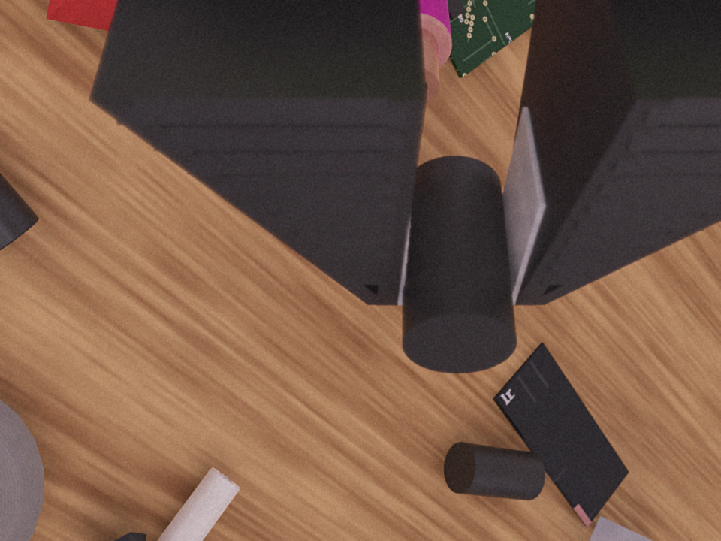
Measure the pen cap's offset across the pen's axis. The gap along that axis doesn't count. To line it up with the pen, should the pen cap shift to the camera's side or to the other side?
the other side
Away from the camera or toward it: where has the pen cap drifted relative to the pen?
Toward it
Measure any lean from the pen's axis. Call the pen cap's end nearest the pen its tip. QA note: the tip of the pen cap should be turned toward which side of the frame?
Left
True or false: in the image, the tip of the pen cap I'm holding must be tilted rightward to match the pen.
False
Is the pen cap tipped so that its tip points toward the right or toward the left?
Its tip points toward the right.
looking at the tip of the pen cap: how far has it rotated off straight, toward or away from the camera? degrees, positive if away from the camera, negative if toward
+2°
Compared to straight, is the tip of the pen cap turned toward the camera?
No
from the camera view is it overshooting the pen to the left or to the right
to the right
